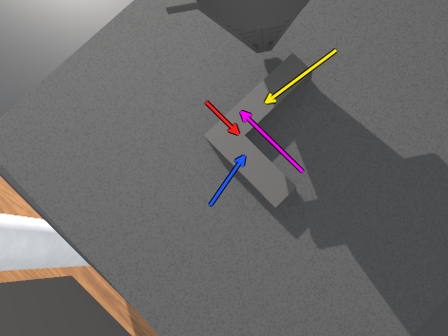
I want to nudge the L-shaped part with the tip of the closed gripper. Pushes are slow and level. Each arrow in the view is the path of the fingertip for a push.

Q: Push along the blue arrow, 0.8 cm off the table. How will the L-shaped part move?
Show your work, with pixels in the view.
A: The push goes from (210, 204) to (243, 156).
In the view, it goes mostly up.
The center of mass is at (259, 130).
The push's line passes through the center of mass.
Pushing up, through the center of mass, slides it with almost no turn.
Answer: It slides along with almost no turn.
